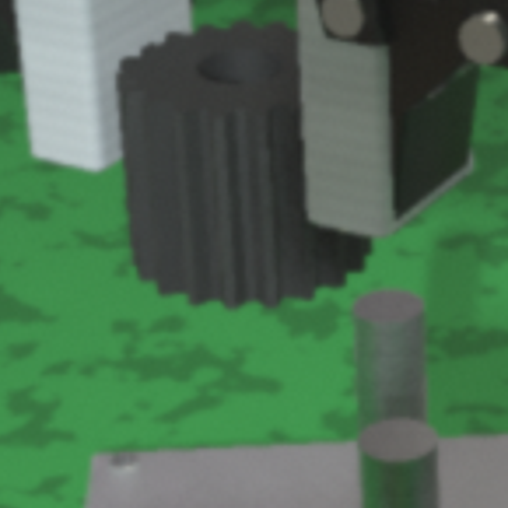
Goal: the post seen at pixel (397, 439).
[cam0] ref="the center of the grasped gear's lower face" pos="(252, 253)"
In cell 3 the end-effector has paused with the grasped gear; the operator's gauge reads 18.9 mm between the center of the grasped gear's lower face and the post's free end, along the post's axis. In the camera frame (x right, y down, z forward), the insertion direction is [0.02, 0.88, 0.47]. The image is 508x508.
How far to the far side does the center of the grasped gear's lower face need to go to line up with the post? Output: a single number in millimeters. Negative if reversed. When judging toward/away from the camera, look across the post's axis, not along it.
-10

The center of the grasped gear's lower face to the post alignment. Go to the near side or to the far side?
near side

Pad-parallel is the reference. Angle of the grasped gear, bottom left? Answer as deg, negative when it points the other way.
0.0

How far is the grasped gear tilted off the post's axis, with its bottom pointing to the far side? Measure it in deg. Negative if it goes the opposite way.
0.2

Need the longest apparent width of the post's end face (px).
79

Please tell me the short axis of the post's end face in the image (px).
41

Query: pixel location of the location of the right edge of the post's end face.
(437, 437)

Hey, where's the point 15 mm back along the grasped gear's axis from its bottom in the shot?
(244, 127)

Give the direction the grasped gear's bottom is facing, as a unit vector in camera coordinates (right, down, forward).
[0.01, 0.88, 0.47]

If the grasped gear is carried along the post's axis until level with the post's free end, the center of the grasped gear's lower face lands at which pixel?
(262, 402)

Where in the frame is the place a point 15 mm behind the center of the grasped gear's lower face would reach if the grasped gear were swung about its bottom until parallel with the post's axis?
(244, 127)

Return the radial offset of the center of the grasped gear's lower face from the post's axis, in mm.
18
